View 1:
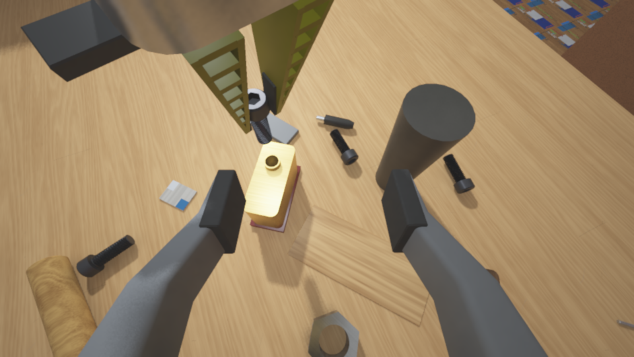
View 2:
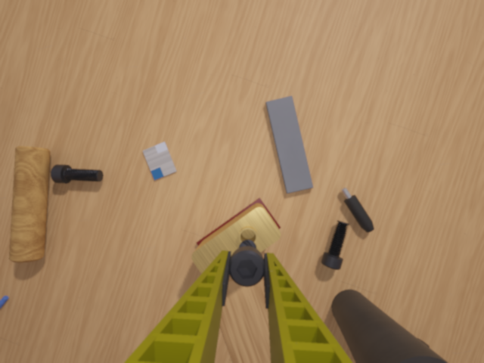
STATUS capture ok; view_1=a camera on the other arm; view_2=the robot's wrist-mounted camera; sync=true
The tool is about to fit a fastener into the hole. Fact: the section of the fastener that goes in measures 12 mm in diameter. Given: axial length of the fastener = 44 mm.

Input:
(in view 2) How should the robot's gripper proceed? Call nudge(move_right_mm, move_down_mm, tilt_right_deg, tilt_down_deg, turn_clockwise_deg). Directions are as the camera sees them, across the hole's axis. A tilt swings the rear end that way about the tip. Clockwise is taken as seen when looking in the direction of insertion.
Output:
nudge(-0.1, -0.1, 0, 0, 0)
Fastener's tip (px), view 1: [264, 138]
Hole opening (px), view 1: [271, 161]
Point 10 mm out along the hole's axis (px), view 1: [270, 155]
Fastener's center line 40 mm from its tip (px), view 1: [253, 103]
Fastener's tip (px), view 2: [247, 248]
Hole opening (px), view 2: [248, 237]
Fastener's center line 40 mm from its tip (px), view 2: [246, 266]
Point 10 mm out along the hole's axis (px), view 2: [247, 239]
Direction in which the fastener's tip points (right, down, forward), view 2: [0.03, 0.00, 1.00]
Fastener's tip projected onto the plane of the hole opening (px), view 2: [248, 237]
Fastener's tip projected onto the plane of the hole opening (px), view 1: [271, 161]
